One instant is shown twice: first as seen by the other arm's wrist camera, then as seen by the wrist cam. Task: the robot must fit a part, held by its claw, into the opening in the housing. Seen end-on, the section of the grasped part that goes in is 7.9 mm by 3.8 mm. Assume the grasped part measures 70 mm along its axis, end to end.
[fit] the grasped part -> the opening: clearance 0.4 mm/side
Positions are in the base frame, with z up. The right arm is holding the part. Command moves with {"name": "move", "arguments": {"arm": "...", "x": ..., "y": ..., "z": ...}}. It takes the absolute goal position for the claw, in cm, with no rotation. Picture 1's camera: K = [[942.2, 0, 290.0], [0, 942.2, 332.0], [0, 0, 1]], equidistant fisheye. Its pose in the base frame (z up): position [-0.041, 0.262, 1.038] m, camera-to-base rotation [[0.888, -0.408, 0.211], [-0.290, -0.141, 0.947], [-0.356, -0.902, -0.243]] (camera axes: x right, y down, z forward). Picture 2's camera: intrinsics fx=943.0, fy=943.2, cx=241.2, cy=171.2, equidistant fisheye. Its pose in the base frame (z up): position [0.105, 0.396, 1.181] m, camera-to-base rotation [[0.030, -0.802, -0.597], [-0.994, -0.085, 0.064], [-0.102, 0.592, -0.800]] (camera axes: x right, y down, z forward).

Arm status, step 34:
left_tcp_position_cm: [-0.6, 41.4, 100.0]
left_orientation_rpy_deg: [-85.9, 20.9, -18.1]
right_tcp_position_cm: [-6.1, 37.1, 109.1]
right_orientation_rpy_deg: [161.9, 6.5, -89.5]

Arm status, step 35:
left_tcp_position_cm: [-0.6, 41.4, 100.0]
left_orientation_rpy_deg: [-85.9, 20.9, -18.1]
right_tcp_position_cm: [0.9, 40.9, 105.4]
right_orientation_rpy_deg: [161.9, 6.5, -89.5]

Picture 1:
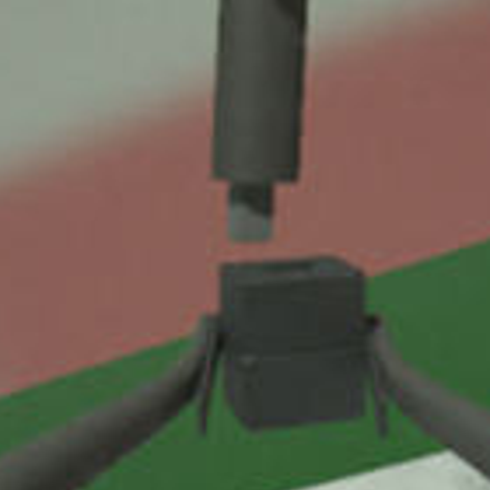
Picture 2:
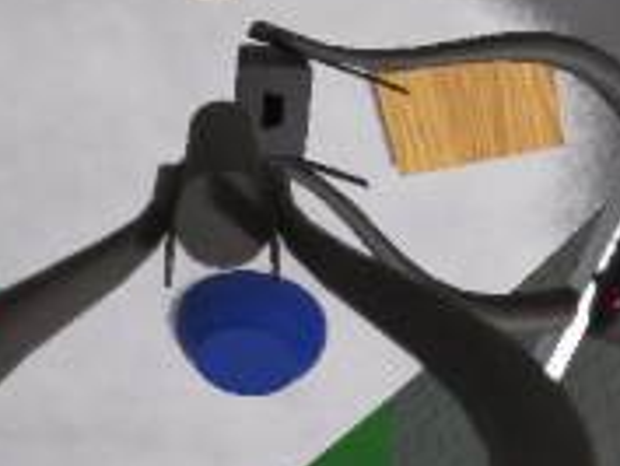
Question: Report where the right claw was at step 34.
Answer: [-6.1, 37.1, 109.1]

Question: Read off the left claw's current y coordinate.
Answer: 41.4 cm

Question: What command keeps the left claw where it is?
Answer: {"name": "move", "arguments": {"arm": "left", "x": -0.6, "y": 41.4, "z": 100.0}}
